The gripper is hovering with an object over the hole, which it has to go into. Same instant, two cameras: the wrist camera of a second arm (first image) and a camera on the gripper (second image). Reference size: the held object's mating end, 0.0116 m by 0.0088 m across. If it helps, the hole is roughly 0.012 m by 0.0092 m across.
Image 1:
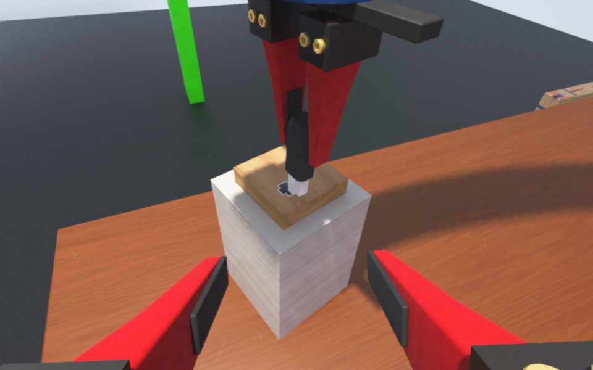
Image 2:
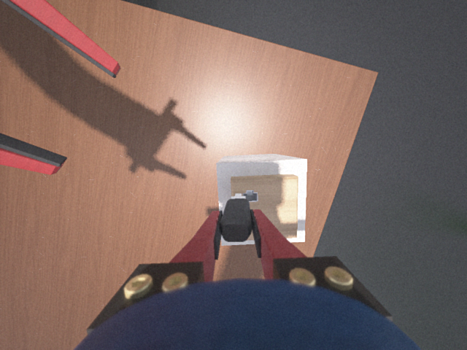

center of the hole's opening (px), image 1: (287, 188)
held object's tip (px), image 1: (297, 189)
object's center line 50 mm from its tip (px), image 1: (304, 123)
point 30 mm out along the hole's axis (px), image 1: (288, 152)
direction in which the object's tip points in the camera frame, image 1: [-0.07, 0.70, 0.71]
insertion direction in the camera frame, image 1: [-0.04, 0.73, 0.68]
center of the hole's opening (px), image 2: (250, 197)
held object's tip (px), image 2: (238, 200)
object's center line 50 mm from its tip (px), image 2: (235, 230)
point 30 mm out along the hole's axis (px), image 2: (254, 210)
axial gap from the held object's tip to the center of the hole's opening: 0.7 cm
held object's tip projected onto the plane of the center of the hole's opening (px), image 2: (238, 197)
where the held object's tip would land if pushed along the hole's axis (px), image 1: (296, 197)
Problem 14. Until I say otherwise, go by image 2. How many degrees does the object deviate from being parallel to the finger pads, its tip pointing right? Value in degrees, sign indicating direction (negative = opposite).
3
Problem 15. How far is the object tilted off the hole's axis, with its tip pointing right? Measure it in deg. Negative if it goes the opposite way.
3
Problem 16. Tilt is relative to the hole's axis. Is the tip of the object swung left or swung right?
It's swung right.
